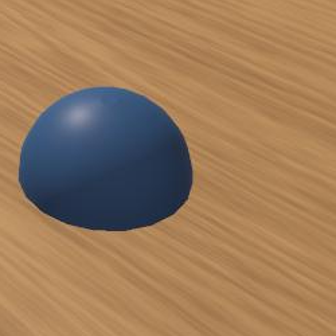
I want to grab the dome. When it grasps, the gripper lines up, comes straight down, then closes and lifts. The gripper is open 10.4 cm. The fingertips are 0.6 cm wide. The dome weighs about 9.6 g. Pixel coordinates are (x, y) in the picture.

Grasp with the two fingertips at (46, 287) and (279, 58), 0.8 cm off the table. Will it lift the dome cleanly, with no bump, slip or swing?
No
